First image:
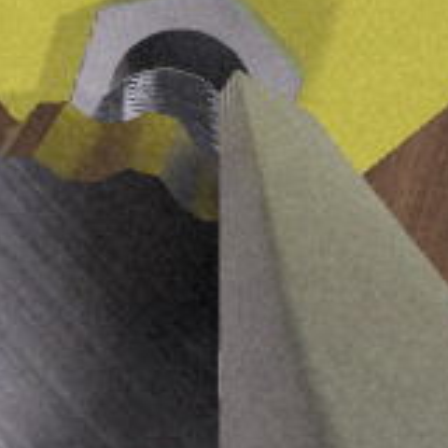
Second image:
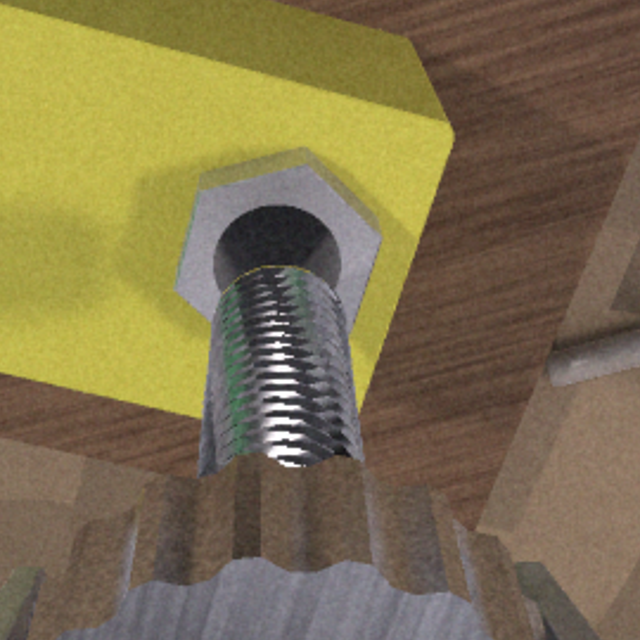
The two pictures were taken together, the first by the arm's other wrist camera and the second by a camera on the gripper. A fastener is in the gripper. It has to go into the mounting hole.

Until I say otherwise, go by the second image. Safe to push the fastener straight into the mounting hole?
Yes. It's lined up and straight, so guide it straight in.
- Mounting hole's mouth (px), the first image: (181, 100)
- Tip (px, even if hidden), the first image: (165, 140)
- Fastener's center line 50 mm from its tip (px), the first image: (120, 282)
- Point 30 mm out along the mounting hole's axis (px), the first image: (161, 161)
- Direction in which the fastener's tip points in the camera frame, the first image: [0.14, -0.21, 0.97]
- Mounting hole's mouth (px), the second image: (277, 265)
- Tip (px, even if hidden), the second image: (278, 323)
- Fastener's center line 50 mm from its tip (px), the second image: (281, 517)
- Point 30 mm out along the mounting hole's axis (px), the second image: (279, 348)
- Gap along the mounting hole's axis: 21.3 mm
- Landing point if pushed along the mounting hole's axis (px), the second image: (277, 267)
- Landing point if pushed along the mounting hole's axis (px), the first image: (178, 99)
